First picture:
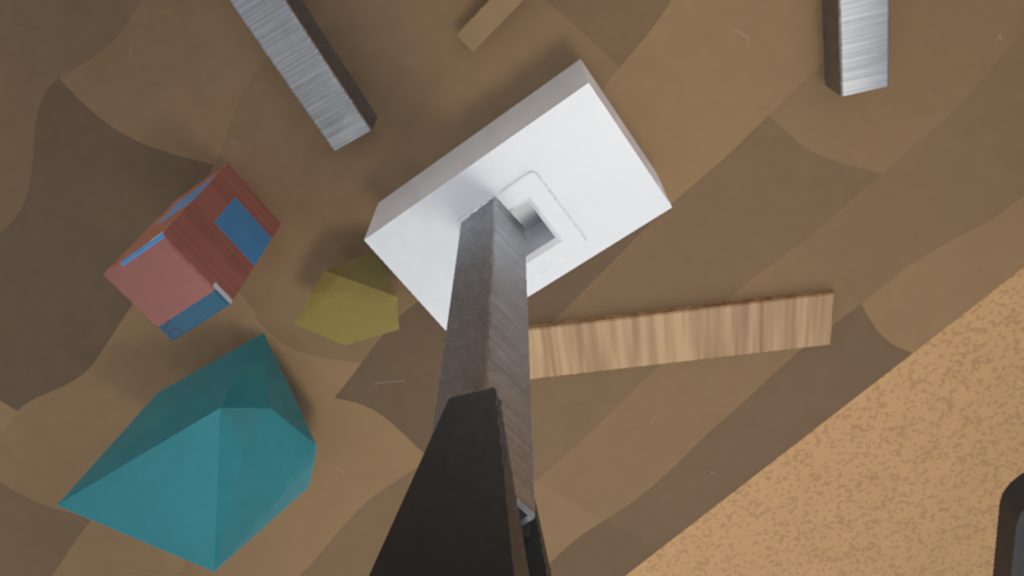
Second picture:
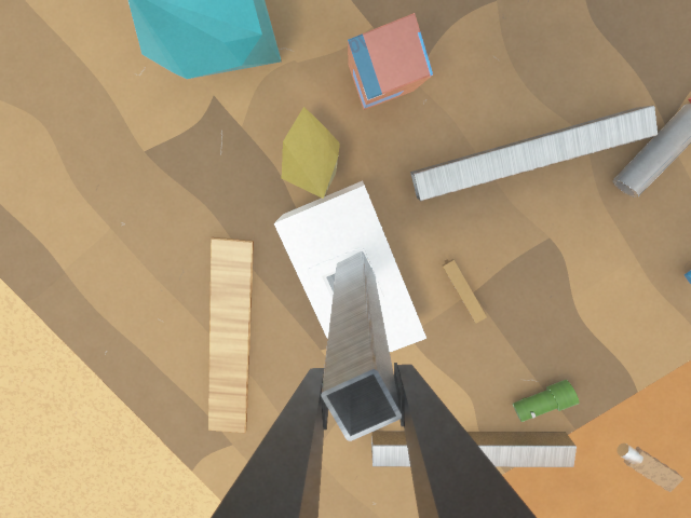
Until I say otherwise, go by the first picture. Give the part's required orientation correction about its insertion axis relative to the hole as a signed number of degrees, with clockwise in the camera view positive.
4°

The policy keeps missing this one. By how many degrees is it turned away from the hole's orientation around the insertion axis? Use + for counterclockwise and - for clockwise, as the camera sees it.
4°

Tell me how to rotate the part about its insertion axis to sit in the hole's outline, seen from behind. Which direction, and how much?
Clockwise, 4 degrees

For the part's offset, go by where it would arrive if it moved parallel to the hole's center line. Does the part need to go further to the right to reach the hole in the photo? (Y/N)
Y

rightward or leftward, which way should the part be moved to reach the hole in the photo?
rightward

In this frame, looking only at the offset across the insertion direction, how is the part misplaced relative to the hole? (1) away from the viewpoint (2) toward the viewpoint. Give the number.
2

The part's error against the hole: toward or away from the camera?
Toward

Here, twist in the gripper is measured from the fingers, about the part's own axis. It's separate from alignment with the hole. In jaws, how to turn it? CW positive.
+24°

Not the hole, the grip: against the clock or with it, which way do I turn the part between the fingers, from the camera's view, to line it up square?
with
